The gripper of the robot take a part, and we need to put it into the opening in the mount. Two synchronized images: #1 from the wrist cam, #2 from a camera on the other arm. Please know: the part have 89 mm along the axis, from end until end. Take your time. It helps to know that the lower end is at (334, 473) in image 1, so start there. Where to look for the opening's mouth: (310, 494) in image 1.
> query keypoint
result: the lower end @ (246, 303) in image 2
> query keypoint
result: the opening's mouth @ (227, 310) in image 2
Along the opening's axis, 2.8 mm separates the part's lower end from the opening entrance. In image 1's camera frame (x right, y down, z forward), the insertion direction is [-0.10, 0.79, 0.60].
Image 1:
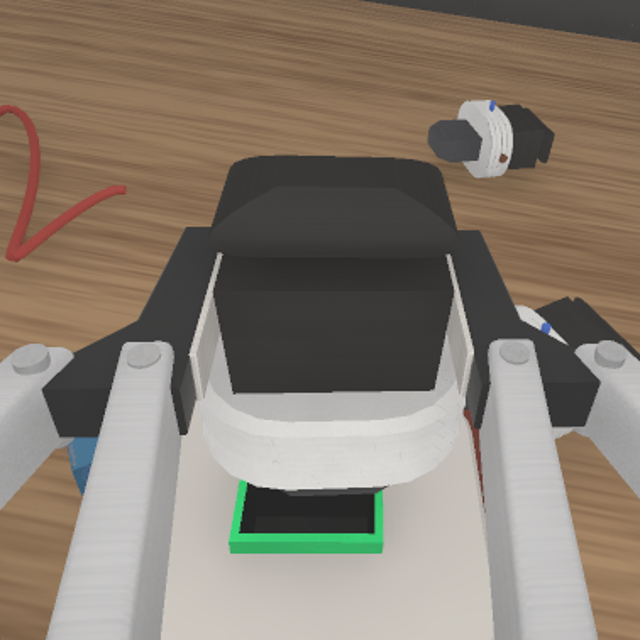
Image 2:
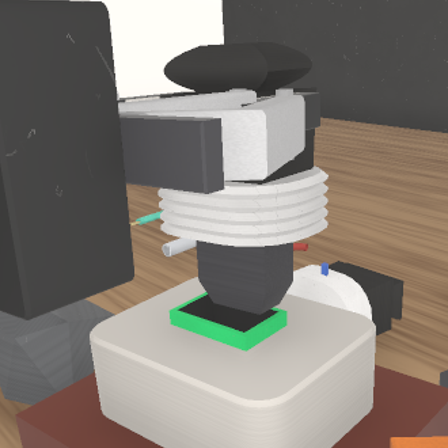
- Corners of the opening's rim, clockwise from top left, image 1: (251, 458), (374, 460), (375, 533), (238, 533)
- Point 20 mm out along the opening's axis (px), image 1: (311, 449)
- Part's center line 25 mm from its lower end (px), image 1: (335, 410)
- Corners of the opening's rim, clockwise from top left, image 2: (176, 309), (212, 291), (279, 311), (244, 332)
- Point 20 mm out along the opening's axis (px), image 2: (224, 260)
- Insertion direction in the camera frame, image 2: [0.06, 0.91, 0.41]
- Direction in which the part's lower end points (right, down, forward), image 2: [0.05, 0.93, 0.36]
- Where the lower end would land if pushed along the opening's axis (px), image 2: (246, 310)
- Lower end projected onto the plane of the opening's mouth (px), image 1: (334, 479)
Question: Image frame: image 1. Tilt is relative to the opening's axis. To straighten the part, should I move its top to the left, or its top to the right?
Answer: Top to the right
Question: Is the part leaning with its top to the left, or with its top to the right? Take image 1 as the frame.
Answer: Top to the left
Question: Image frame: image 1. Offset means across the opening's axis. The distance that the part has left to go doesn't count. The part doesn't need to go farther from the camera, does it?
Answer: No, it doesn't.
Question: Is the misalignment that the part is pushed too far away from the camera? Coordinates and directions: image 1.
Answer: Yes
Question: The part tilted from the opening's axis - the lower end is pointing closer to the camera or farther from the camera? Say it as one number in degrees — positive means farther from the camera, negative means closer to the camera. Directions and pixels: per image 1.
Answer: -3
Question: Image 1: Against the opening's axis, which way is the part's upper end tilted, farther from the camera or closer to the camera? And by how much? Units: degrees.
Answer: 3° farther
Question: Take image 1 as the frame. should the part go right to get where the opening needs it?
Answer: no
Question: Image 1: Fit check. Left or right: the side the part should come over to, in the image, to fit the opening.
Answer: Left
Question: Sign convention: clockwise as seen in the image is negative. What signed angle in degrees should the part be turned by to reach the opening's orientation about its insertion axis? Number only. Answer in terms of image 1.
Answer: -2
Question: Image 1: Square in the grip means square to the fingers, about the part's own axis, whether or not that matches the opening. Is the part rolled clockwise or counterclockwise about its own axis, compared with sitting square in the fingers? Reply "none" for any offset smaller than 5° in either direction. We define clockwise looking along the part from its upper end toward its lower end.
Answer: none
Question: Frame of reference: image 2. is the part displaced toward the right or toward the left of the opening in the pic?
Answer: toward the right
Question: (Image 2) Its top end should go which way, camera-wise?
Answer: Toward the camera.
